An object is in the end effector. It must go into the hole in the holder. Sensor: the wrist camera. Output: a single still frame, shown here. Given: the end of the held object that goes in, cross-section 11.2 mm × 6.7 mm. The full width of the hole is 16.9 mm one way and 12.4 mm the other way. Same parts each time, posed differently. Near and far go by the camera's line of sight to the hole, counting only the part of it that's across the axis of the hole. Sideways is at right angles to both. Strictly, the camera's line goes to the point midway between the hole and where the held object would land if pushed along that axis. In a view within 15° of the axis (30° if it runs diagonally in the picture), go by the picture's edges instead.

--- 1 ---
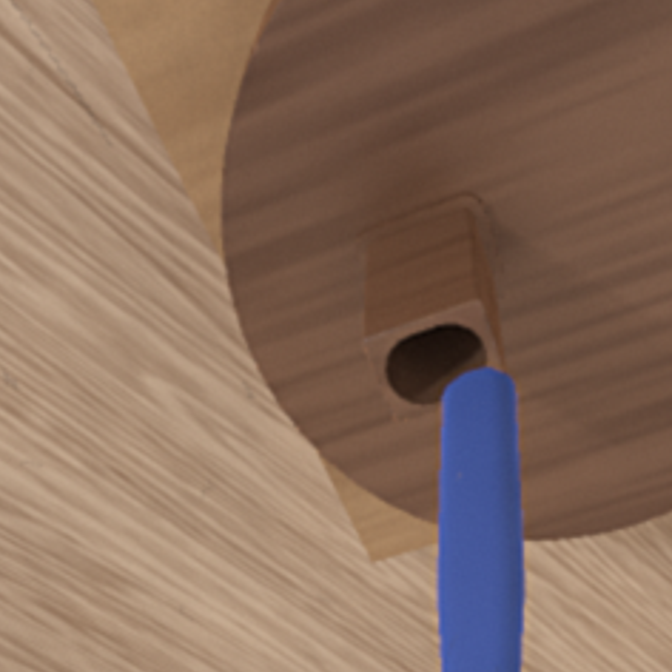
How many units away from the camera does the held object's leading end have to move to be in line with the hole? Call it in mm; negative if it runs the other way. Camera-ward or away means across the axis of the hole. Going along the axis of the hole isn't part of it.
2

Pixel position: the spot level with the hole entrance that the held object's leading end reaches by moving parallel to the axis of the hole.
(476, 348)

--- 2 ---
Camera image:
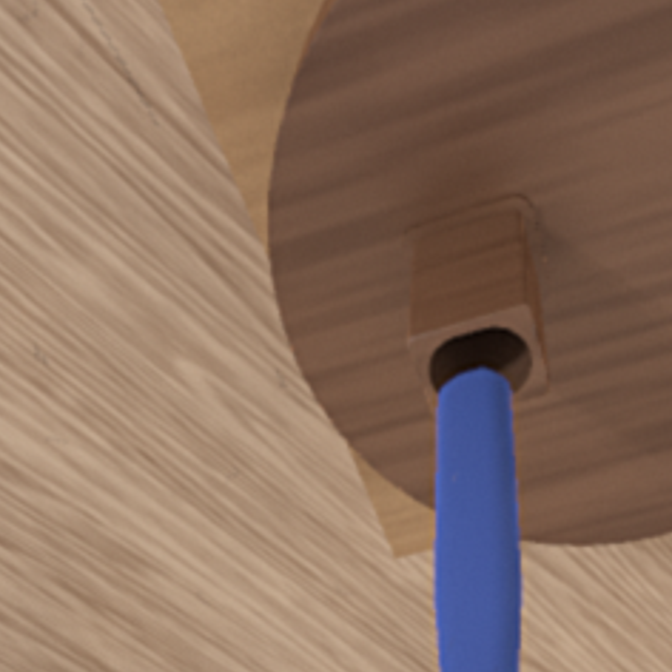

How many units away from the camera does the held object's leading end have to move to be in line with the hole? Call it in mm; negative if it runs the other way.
2

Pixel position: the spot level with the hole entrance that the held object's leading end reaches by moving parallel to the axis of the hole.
(473, 355)

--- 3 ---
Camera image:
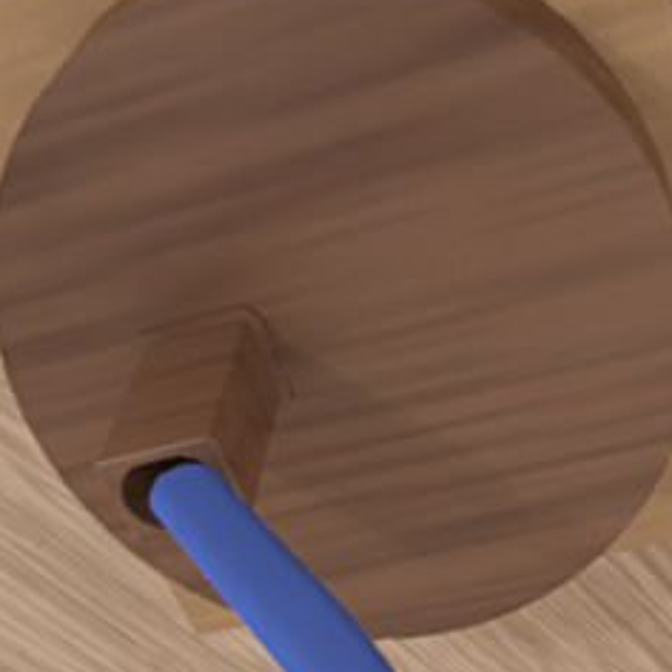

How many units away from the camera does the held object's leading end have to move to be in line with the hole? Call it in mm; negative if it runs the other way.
4

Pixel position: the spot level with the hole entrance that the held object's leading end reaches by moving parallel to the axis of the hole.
(178, 474)

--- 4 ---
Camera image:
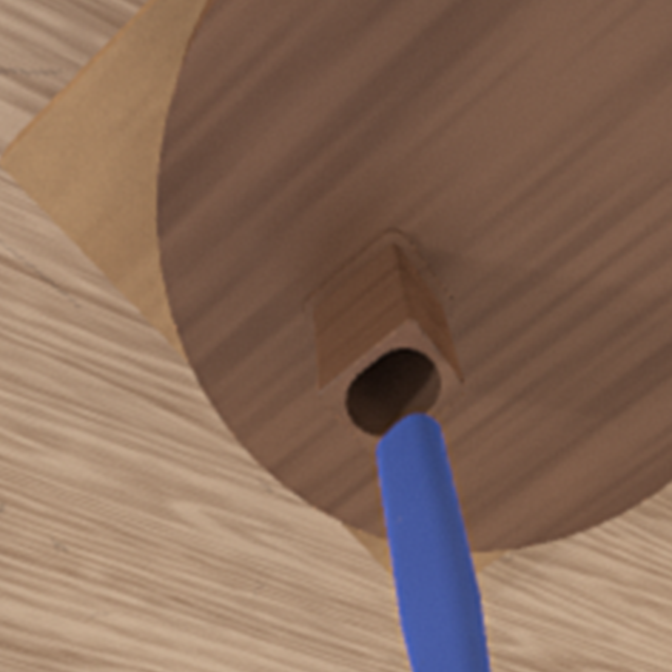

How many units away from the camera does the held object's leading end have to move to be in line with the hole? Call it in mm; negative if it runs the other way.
-1

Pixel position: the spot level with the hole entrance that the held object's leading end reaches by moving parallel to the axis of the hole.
(400, 400)

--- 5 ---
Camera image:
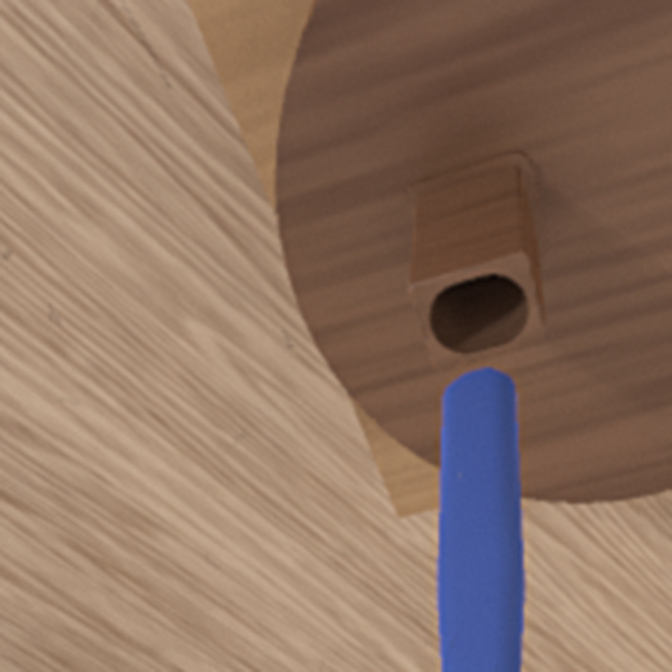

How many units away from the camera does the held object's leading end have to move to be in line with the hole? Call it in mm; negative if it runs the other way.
0

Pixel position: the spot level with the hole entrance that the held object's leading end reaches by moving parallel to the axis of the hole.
(478, 314)

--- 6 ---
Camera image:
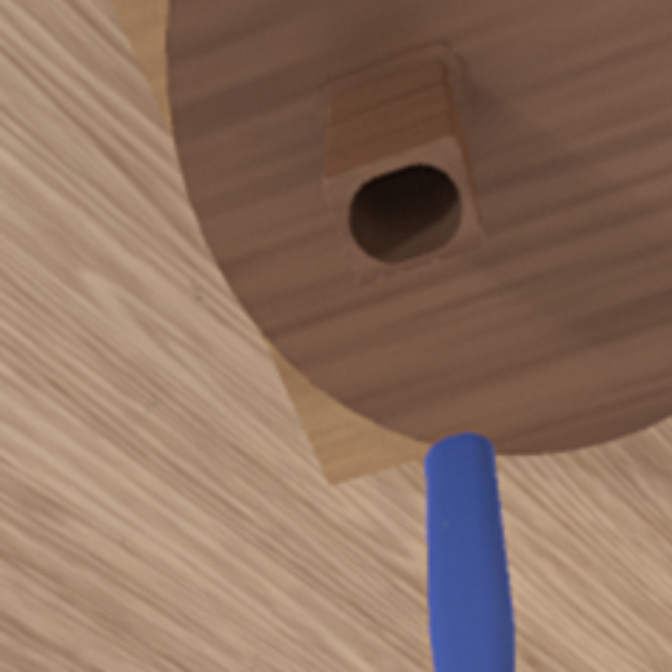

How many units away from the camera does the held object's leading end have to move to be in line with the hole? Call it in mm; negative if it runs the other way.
-32

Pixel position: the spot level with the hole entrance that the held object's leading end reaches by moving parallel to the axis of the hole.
(455, 413)
